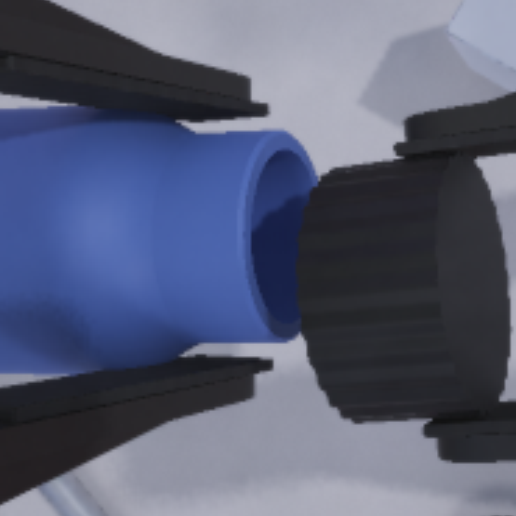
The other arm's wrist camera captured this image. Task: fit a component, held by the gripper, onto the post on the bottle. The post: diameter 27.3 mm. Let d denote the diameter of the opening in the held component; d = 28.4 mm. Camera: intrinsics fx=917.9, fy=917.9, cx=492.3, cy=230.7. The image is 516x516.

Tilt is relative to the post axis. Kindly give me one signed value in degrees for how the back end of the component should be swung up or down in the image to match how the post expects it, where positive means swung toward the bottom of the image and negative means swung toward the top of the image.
+5.1°

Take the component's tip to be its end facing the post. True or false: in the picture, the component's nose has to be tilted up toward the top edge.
True

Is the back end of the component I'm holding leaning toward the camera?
Yes.

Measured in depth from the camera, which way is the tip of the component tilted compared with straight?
Away from the camera

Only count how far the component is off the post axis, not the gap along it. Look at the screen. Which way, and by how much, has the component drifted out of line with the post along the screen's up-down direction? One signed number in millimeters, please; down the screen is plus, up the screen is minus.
+7.4 mm
